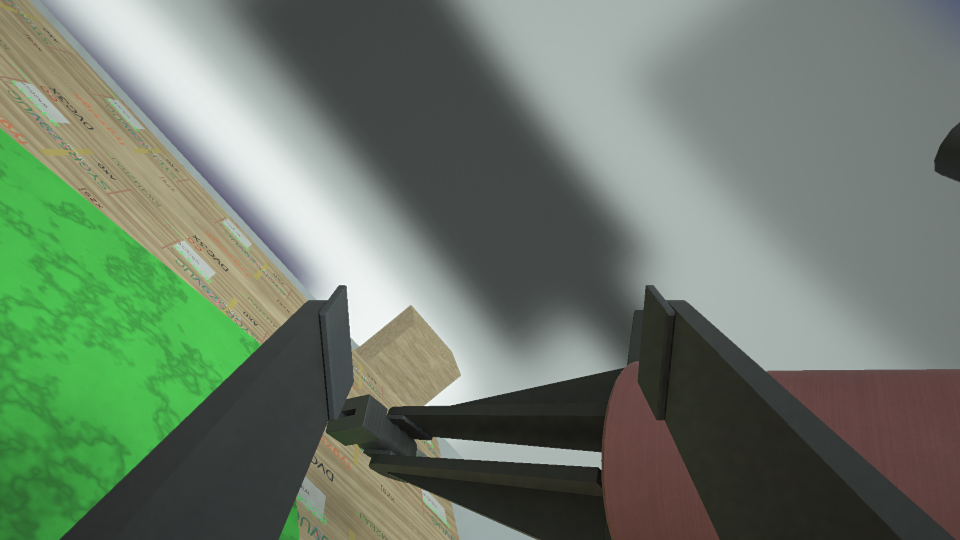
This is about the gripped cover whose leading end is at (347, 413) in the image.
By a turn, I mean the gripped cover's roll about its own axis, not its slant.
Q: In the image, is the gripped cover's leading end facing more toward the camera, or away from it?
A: toward
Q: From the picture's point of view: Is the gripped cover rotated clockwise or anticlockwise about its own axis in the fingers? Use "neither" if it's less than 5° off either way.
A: anticlockwise
